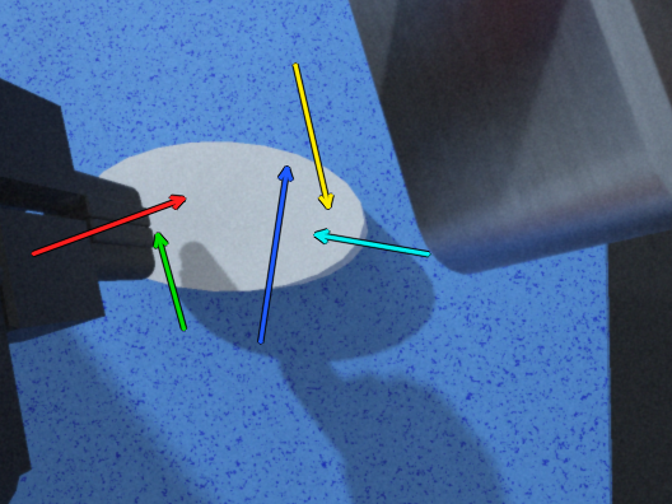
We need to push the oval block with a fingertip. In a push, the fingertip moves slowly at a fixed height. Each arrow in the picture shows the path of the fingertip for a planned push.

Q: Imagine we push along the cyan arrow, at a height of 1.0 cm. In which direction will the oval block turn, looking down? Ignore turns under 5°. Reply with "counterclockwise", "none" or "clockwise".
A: none
